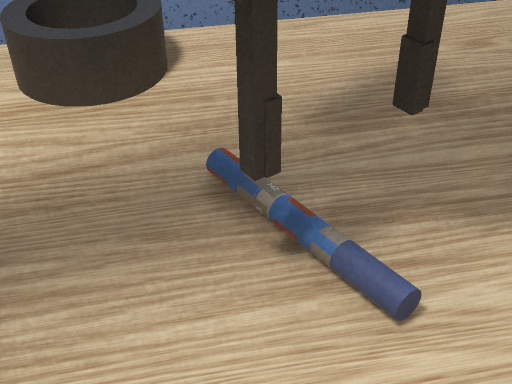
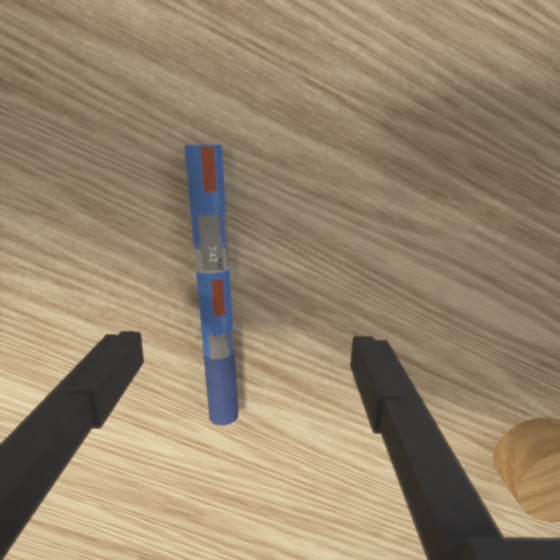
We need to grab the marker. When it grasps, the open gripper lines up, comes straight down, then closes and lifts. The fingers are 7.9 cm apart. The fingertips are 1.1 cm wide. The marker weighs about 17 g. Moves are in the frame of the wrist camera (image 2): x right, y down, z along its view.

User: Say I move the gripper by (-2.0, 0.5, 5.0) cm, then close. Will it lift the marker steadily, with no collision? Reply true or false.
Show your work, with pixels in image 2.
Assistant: Open fingertips: (139, 338) and (293, 341)
Their height above the table: 0.6 cm
Way in: clear.
The fingers overlap it by 1.0 cm from their tips.
Width at the pads: 1.5 cm
Once gripped, the pads press on it head-on.
Weight: about 17 g
Center of mass: (214, 297), 2.6 cm horizontally from the middle of where it's gripped
The pads can hold that.
Answer: true
